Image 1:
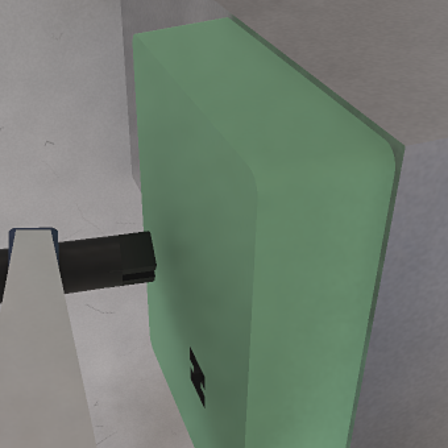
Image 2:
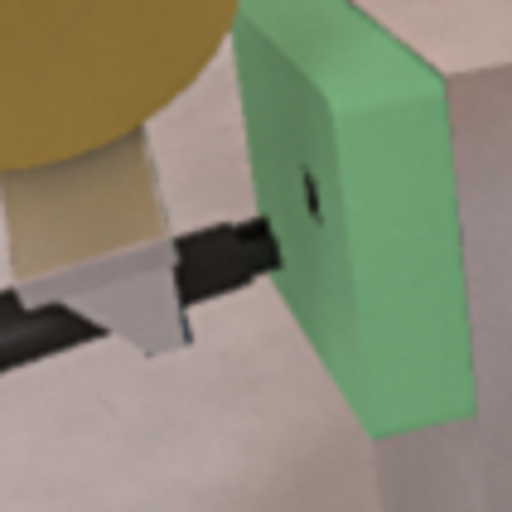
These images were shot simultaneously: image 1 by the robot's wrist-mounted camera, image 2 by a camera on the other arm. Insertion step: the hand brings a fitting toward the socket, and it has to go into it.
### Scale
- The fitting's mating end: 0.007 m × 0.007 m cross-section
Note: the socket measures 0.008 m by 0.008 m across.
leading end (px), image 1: (152, 256)
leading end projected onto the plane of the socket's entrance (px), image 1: (171, 252)
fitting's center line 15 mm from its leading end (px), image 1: (71, 267)
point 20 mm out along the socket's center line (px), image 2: (189, 222)

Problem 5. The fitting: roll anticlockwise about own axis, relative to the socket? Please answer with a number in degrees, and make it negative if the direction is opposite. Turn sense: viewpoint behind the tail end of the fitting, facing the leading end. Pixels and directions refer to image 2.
-28
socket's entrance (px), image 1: (197, 377)
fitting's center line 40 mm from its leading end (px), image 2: (52, 313)
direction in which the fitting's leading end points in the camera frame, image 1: [0.99, -0.13, -0.02]
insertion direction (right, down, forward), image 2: [0.96, -0.23, 0.18]

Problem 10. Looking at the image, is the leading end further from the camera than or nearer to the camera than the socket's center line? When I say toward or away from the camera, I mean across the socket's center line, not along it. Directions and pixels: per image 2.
further

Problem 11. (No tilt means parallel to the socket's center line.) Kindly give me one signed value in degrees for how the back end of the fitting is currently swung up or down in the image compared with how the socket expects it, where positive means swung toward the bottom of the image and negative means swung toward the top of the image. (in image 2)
+6°

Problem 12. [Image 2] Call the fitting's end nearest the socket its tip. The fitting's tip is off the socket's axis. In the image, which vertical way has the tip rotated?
Up

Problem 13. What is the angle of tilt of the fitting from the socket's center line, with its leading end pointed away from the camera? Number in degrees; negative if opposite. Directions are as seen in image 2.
-2

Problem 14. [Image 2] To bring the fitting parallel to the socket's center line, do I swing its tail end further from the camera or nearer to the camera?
nearer
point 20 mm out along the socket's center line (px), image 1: (91, 400)
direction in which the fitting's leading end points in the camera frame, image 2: [0.94, -0.32, 0.12]
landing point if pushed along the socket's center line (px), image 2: (295, 236)
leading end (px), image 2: (275, 241)
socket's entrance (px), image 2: (312, 195)
